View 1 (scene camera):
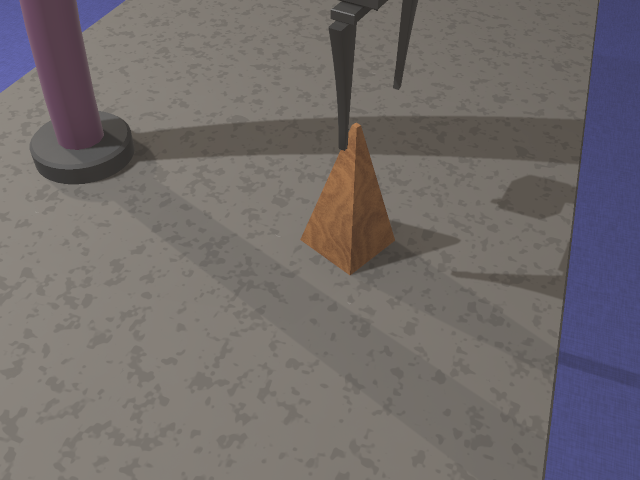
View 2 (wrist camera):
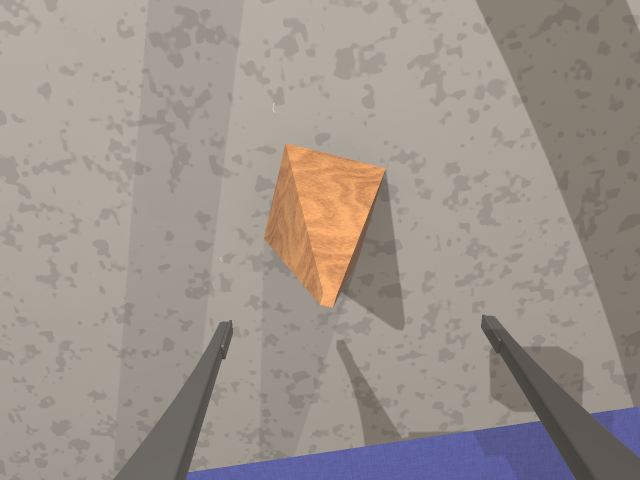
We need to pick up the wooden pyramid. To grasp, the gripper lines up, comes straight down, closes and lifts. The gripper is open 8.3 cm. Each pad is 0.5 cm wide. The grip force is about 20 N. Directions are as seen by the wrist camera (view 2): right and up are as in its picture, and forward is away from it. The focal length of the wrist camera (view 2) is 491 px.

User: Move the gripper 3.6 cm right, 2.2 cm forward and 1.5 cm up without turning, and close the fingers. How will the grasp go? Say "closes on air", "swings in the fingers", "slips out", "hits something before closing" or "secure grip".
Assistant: hits something before closing

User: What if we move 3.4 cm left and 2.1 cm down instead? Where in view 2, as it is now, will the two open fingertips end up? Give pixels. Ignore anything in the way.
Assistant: (132, 388) and (380, 382)

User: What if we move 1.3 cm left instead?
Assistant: (192, 326) and (441, 320)

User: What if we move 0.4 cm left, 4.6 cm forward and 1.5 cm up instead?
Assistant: (242, 273) and (436, 268)

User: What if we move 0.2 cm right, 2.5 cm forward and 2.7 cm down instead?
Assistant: (250, 385) and (466, 381)
